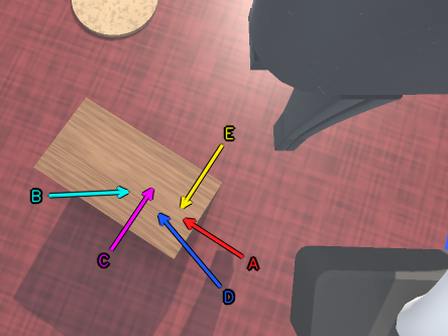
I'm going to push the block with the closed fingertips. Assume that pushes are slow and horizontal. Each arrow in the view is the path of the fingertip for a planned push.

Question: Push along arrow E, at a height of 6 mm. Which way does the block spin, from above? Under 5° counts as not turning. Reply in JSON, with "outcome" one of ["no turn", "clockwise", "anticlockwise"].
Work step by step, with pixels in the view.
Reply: The push goes from [221, 145] to [182, 206].
In the view, it goes mostly down.
The center of mass is at [137, 186]. Projected to the push's height, it's at [143, 194].
The push's line passes right of the center of mass.
Pushing down, right of the center of mass, turns it clockwise.
Answer: {"outcome": "clockwise"}
